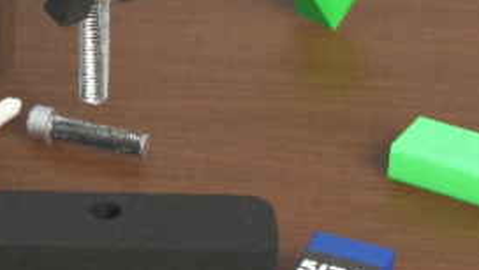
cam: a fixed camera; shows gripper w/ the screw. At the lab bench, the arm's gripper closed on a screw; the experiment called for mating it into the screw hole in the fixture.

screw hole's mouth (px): (105,210)
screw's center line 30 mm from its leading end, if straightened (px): (95,2)
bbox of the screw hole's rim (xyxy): [89, 202, 121, 219]
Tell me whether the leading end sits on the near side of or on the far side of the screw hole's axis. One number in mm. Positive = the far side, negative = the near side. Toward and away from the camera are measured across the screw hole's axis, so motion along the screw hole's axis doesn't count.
-7.6
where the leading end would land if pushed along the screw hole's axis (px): (91,224)
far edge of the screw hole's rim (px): (105,202)
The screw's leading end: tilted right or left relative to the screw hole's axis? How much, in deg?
0°
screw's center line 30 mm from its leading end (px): (95,2)
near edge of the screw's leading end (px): (93,104)
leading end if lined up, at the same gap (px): (108,84)
